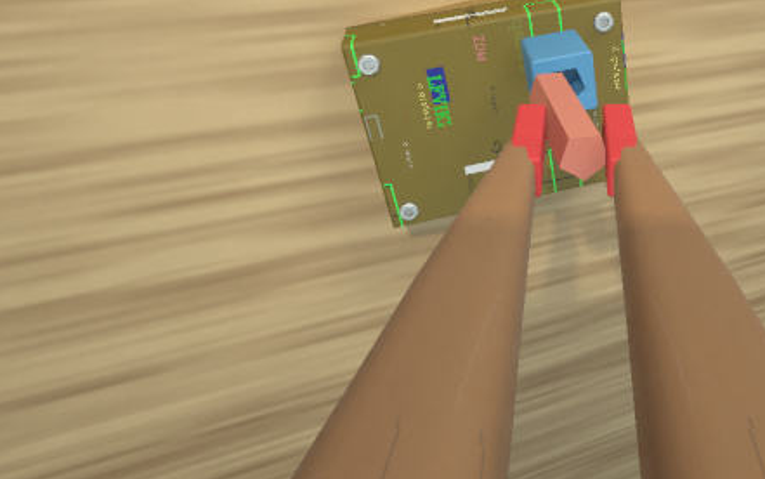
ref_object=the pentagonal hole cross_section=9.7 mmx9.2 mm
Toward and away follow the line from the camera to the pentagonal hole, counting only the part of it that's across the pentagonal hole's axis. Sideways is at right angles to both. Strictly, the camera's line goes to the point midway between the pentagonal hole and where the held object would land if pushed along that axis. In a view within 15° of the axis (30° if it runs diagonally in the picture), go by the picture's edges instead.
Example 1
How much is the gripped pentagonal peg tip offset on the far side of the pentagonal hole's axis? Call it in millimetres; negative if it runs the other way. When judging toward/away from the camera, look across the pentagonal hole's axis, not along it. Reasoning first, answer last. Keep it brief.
Tip at [549, 90], pentagonal hole at [565, 86]
Gap along the axis ≈ 6.8 mm
Pushed straight in, it lands at [543, 79]
Its miss has a component of 16.2 px nearer to the camera
Scale that way ≈ 3.84 px/mm
Offset = 16.2 / 3.84 = 4.2 mm
Final answer: -4.2
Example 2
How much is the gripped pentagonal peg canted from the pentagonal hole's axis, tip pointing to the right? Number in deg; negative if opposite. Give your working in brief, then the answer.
Tip at [549, 90]
30 mm back along its center line: [581, 151]
If it were straight, that would be at [579, 152]
The difference has a component of 2.7 px to the right
At about 5.48 px/mm, that's 2.7 / 5.48 = 0.5 mm
Its rear end leans asin(0.5 / 30) = 1° that way, so its tip points to the left
Final answer: -1
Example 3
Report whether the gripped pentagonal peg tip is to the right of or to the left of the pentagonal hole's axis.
Left
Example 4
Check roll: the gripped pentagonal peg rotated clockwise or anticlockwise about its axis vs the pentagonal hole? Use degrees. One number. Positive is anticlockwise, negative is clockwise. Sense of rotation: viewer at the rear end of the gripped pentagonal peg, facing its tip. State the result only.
-7
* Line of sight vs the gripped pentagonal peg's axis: 25°
